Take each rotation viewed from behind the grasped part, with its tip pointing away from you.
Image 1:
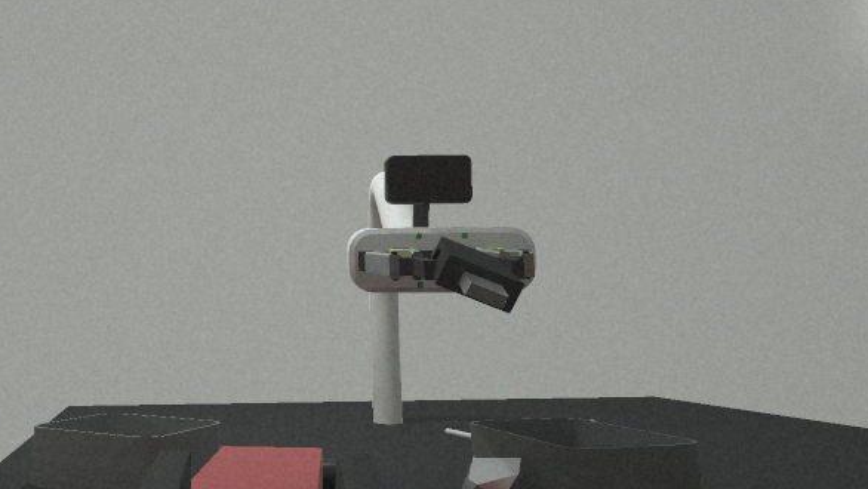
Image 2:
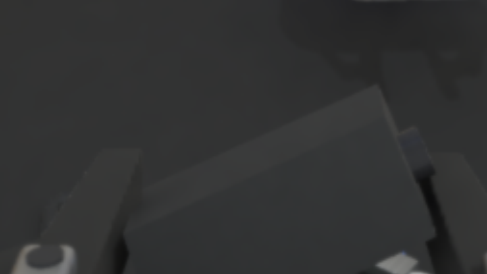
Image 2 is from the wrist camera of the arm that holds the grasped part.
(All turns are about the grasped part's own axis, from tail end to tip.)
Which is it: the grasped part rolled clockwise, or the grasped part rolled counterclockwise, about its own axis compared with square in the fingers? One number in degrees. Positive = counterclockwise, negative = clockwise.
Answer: 23.3
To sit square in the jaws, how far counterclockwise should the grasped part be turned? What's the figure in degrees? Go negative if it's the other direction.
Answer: -23.3
